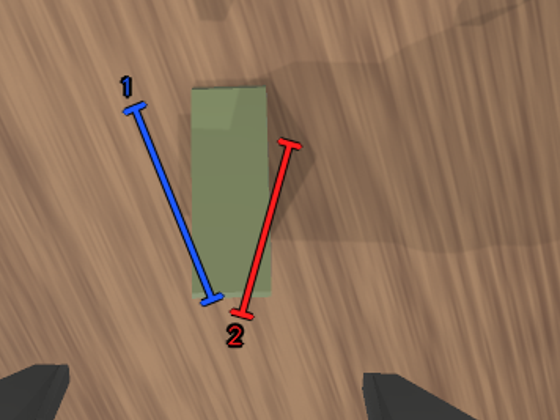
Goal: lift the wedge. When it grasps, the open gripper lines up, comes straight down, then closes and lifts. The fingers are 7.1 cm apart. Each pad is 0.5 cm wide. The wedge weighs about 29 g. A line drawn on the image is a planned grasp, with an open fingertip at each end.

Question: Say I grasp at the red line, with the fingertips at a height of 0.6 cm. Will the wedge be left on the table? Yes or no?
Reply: Yes
